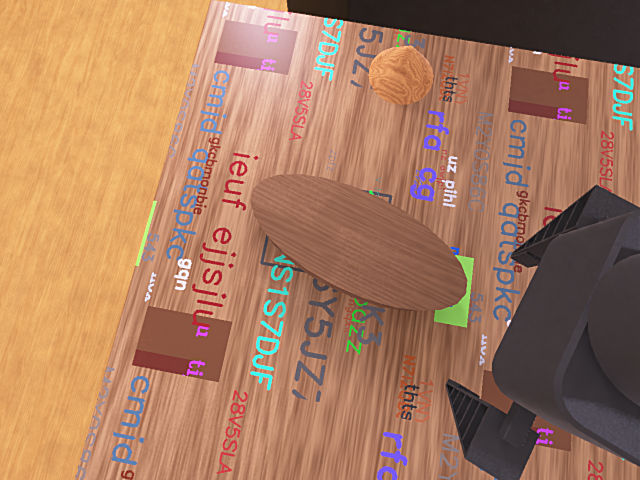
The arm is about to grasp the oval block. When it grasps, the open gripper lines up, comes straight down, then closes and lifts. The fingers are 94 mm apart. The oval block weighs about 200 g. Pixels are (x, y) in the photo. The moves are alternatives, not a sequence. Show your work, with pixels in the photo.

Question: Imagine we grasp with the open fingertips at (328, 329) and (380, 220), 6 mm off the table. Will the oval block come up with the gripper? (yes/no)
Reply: Way in: a finger hits the oval block at (395, 213).
Answer: no

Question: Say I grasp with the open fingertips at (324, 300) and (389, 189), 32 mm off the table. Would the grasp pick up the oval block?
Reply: Way in: clear.
The fingers overlap it by 4 mm from their tips.
Width at the pads: 70 mm
Once gripped, the pads press on it head-on.
Weight: about 200 g
Center of mass: (354, 244), 2 mm horizontally from the middle of where it's gripped
The pads can hold that.
Answer: Yes.

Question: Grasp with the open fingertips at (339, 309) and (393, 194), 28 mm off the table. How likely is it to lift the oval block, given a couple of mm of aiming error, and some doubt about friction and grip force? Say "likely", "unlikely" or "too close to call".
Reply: Way in: clear.
The fingers overlap it by 8 mm from their tips.
Width at the pads: 70 mm
Once gripped, the pads press on it head-on.
Weight: about 200 g
Center of mass: (354, 244), 10 mm horizontally from the middle of where it's gripped
The pads can hold that.
Answer: likely

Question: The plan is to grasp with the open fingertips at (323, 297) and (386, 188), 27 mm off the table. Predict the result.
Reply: Way in: clear.
The fingers overlap it by 9 mm from their tips.
Width at the pads: 70 mm
Once gripped, the pads press on it head-on.
Weight: about 200 g
Center of mass: (354, 244), 1 mm horizontally from the middle of where it's gripped
The pads can hold that.
Answer: It's held firmly, and lifts cleanly.

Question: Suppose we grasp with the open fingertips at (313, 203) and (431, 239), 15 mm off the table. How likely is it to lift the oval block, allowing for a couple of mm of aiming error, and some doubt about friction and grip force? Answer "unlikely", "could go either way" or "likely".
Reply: Way in: a finger hits the oval block at (315, 187).
Answer: unlikely

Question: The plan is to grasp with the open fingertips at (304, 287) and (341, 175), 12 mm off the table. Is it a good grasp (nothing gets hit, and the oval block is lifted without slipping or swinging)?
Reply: Way in: clear.
The fingers overlap it by 24 mm from their tips.
Width at the pads: 69 mm
Once gripped, the pads press on it about 5° from head-on.
Weight: about 200 g
Center of mass: (354, 244), 26 mm horizontally from the middle of where it's gripped
The pads can hold that.
Answer: Yes.

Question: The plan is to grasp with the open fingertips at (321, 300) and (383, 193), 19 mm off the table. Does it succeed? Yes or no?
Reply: Way in: clear.
The fingers overlap it by 17 mm from their tips.
Width at the pads: 70 mm
Once gripped, the pads press on it head-on.
Weight: about 200 g
Center of mass: (354, 244), 1 mm horizontally from the middle of where it's gripped
The pads can hold that.
Answer: Yes

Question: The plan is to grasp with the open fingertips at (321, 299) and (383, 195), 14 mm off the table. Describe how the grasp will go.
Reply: Way in: clear.
The fingers overlap it by 21 mm from their tips.
Width at the pads: 70 mm
Once gripped, the pads press on it head-on.
Weight: about 200 g
Center of mass: (354, 244), 1 mm horizontally from the middle of where it's gripped
The pads can hold that.
Answer: It's held firmly, and lifts cleanly.
